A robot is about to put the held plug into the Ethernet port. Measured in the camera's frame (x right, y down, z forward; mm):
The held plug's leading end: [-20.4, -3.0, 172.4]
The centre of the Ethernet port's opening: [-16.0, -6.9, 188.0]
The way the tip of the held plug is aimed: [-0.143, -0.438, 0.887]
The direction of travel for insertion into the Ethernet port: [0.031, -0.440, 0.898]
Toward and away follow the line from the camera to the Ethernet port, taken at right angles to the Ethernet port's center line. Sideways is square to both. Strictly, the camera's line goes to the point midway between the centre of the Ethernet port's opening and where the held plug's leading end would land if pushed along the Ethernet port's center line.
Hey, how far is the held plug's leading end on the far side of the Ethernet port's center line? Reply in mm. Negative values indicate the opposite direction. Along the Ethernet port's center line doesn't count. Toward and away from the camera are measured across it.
-2.1

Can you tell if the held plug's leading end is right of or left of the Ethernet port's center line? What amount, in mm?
Left, 4.7 mm

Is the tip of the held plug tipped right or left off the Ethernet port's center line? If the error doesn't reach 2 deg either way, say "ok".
Left
